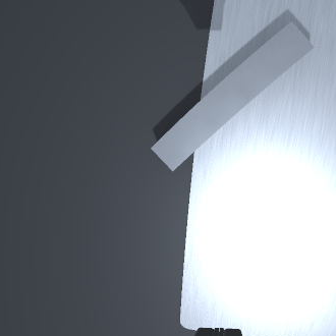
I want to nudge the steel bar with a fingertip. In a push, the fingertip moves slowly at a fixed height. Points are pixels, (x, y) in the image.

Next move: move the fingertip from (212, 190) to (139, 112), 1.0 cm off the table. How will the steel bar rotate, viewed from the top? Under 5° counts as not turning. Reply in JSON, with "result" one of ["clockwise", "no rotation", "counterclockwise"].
{"result": "clockwise"}
